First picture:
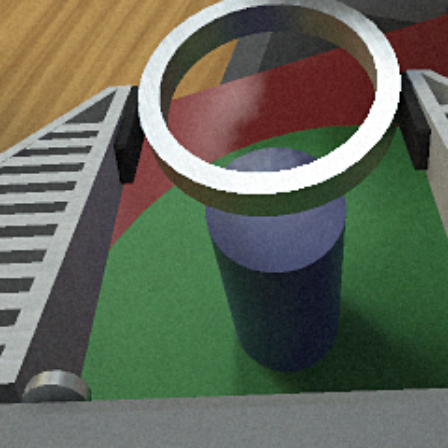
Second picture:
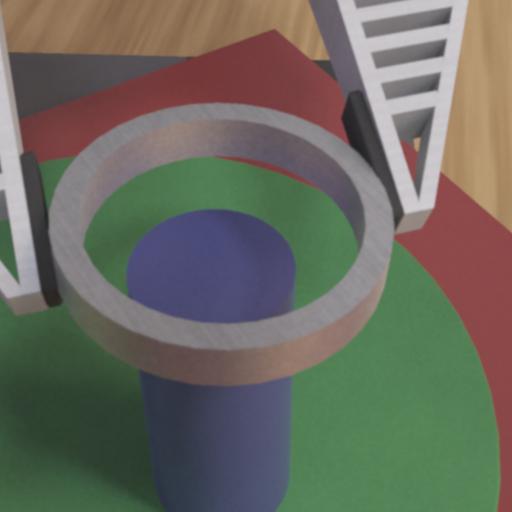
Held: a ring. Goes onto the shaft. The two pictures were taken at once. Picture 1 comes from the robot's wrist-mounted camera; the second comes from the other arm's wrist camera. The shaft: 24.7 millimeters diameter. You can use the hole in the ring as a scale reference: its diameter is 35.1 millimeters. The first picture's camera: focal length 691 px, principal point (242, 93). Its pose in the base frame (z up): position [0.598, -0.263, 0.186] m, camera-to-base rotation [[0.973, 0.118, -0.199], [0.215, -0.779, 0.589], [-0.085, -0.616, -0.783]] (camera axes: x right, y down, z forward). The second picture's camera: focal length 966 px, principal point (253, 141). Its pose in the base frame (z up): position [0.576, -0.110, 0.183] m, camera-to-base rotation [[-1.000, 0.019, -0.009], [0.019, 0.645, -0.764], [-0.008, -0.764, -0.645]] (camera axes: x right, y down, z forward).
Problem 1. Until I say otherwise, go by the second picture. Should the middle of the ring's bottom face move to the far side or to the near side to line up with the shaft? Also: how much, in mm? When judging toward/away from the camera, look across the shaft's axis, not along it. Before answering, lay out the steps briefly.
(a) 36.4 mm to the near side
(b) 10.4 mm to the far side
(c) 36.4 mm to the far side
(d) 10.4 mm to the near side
The second picture: bottom at (221, 247), shaft at (211, 268)
The first picture: bottom at (270, 106), shaft at (275, 206)
Let g be the gap along the axis, d the offset away from the second picture's camera, and s the offset to the right in the second picture
s ≈ 1.5 mm
In the second picture it looks 2.5 mm out along the axis: 0.67 g + 0.74 d - 0.01 s = 2.5
In the first picture it looks 16.5 mm out along the axis: 0.48 g - 0.85 d + 0.2 s = 16.5
Solving: g = 15.3 mm, d = -10.4 mm
Answer: b
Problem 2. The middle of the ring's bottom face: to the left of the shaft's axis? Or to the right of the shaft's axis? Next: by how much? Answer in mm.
1.5 mm right
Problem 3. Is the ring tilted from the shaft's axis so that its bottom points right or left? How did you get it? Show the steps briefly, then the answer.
Bottom at (221, 247)
10 mm back along its center line: (223, 191)
If it were straight, that would be at (219, 190)
The difference has a component of 4.6 px right
At about 8.29 px/mm, that's 4.6 / 8.29 = 0.6 mm
Its back end leans asin(0.6 / 10) = 3° that way, so its bottom points left
Answer: left
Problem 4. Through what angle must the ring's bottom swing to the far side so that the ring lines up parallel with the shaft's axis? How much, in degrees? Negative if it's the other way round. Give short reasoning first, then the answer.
If it were straight, the ring would be seen about 44° from end-on
It's seen about 43° from end-on
Its back end leans 44 - 43 = 1° to the near side, so its bottom points to the far side
Answer: -1
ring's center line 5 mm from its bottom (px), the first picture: (267, 87)
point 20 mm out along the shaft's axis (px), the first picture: (268, 142)
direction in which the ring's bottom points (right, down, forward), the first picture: [0.14, 0.63, 0.76]
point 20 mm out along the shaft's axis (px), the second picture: (205, 165)
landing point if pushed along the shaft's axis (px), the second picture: (224, 323)
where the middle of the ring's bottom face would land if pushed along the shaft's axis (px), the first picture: (275, 155)
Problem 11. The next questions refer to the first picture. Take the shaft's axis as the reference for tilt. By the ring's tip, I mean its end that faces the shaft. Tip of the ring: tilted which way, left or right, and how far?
3° to the right
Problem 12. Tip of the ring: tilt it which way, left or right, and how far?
3° to the left
